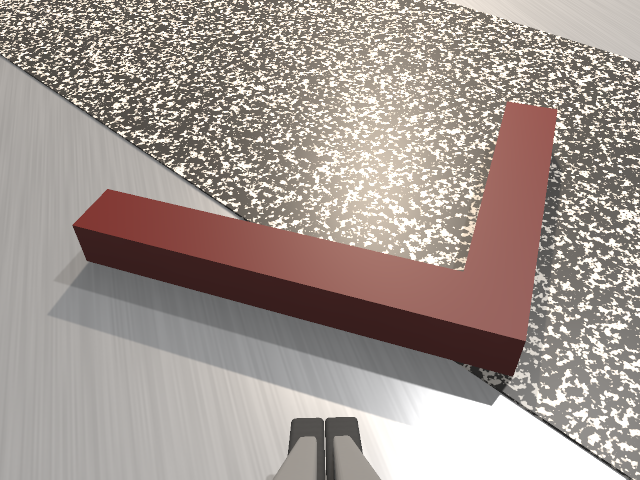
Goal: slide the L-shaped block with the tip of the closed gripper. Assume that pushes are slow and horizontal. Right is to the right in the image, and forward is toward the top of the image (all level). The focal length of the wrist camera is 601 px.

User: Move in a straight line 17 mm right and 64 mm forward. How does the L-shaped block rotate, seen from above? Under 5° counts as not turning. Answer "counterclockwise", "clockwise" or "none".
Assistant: none

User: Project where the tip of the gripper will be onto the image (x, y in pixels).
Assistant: (377, 253)
